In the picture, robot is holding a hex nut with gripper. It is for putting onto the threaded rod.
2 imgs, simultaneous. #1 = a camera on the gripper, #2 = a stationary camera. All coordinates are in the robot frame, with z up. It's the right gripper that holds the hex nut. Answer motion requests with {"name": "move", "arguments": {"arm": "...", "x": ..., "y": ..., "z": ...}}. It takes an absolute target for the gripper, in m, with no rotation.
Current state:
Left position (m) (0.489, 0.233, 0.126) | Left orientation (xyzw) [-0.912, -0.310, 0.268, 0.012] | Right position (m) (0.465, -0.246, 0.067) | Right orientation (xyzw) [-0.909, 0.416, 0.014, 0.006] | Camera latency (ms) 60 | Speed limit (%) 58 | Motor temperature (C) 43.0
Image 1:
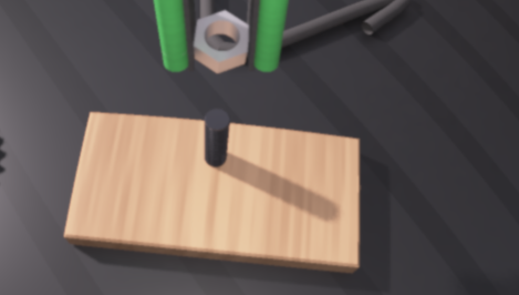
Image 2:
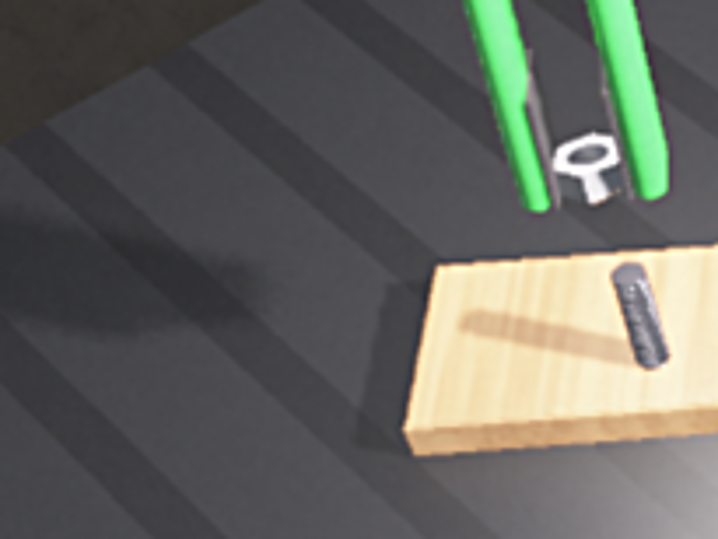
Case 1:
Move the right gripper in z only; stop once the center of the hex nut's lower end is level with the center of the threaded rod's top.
{"name": "move", "arguments": {"arm": "right", "x": 0.465, "y": -0.246, "z": 0.038}}

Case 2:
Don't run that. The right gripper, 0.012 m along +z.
{"name": "move", "arguments": {"arm": "right", "x": 0.465, "y": -0.246, "z": 0.079}}
